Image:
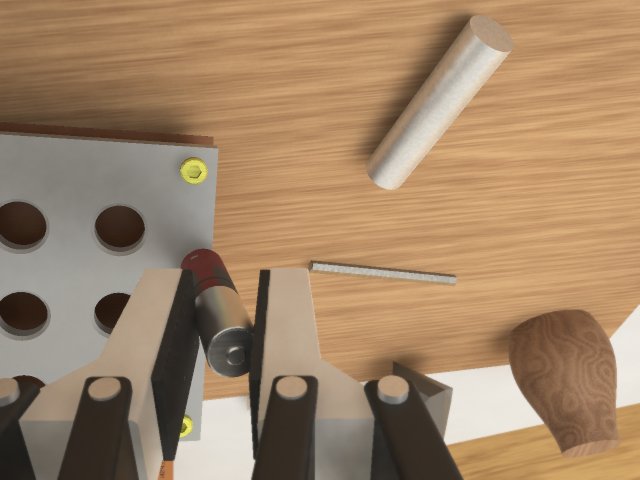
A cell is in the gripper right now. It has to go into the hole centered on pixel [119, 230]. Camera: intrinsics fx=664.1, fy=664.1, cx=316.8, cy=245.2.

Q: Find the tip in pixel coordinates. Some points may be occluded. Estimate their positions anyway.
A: (201, 268)

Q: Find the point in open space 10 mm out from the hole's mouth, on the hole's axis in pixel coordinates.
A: (118, 243)

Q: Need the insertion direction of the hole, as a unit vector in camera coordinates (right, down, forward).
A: [-0.24, -0.31, 0.92]

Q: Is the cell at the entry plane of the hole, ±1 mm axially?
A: no

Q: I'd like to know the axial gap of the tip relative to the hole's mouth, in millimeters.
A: 3.5 mm

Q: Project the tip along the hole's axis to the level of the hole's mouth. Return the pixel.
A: (200, 263)

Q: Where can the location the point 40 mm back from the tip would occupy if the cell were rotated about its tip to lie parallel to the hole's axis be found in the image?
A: (219, 341)

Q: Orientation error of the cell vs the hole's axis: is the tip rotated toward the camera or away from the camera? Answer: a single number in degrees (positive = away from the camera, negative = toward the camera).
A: -1

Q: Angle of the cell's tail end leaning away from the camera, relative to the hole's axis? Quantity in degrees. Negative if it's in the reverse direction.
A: 1

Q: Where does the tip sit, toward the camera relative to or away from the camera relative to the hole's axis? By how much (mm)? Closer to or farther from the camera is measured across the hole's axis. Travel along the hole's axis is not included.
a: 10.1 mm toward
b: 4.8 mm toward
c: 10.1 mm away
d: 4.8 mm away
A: c

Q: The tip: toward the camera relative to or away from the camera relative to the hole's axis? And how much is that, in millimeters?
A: away, 10.1 mm

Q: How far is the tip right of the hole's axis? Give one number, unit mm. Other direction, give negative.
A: 18.4

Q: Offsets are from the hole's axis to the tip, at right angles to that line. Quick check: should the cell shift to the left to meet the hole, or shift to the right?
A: It should shift to the left.
